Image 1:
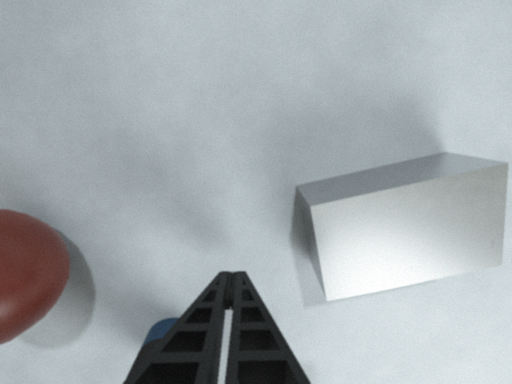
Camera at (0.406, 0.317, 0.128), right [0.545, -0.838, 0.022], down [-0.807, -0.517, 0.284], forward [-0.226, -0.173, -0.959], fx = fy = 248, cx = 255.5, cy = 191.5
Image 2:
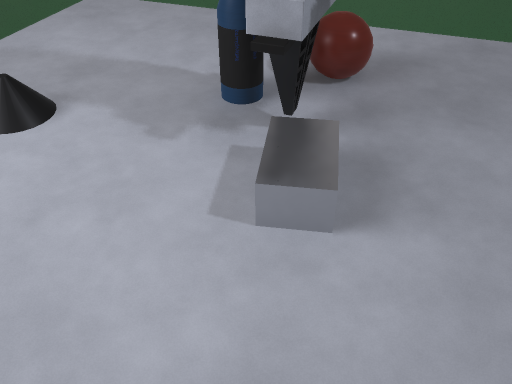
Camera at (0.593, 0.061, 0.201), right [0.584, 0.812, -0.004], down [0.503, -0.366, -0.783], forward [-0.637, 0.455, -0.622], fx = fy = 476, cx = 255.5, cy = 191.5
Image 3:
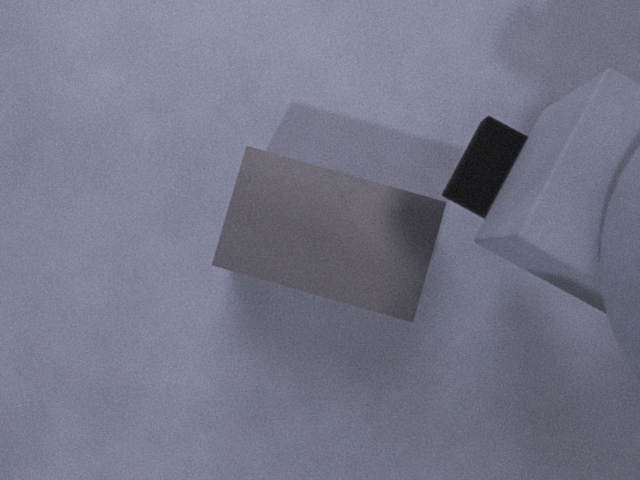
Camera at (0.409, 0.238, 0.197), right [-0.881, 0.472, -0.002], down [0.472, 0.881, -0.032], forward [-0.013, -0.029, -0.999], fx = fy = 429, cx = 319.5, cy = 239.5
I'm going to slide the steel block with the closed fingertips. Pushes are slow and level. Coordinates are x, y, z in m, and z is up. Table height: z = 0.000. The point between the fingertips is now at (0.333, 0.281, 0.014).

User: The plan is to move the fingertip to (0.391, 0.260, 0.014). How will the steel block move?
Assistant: It slides, and turns clockwise by about 15° (seen from above).

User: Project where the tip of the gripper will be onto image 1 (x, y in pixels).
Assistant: (329, 210)

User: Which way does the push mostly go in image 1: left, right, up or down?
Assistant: right

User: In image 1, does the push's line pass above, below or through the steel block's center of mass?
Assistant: Above it

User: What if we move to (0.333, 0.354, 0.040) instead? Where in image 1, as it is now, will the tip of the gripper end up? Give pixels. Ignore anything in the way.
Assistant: (64, 229)
